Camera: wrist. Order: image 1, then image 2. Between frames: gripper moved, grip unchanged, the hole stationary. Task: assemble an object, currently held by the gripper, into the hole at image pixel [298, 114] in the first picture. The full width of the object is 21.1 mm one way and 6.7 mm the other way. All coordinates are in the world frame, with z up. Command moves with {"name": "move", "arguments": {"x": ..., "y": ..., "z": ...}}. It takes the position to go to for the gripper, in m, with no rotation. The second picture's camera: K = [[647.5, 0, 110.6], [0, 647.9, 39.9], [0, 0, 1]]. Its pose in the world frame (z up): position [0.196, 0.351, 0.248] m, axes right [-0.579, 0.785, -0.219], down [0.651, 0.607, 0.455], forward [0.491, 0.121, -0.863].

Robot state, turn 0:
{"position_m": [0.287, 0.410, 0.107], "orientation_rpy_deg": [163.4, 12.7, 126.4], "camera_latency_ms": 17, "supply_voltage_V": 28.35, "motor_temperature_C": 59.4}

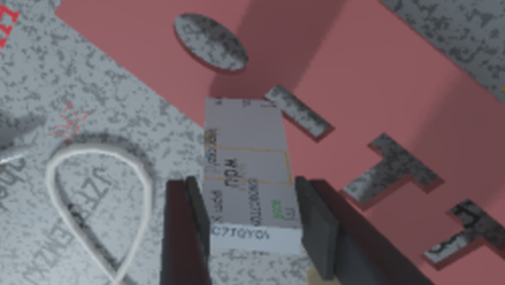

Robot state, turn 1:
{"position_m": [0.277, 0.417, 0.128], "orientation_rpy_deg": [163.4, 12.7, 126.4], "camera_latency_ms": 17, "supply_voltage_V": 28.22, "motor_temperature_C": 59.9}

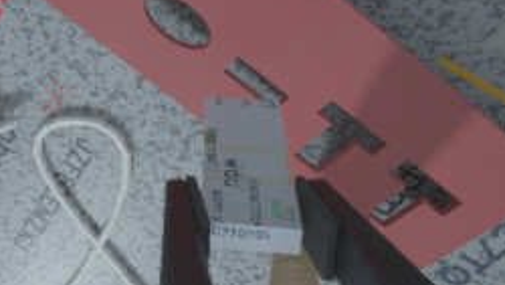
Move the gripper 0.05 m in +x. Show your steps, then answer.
Now at [0.277, 0.417, 0.128]
Move by [0.050, 0.000, 0.000]
x: 0.277 + 0.050 = 0.327
y: 0.417 + 0.000 = 0.417
z: 0.128 + 0.000 = 0.128
Final answer: {"name": "move", "arguments": {"x": 0.327, "y": 0.417, "z": 0.128}}
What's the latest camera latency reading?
17 ms
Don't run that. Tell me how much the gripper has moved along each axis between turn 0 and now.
[-0.010, 0.007, 0.021]
